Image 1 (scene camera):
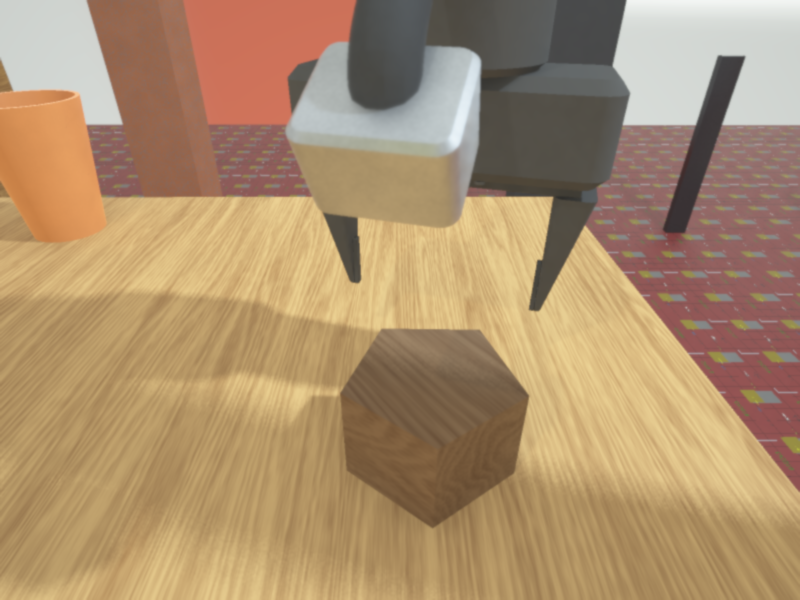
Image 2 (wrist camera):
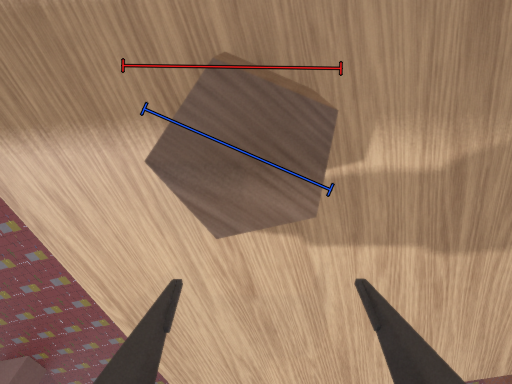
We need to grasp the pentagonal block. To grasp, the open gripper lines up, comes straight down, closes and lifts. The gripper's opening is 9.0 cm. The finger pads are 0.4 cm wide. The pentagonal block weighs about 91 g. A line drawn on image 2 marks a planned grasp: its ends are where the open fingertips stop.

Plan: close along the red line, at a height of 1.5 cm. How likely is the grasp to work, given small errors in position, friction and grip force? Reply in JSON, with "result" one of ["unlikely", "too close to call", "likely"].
{"result": "unlikely"}
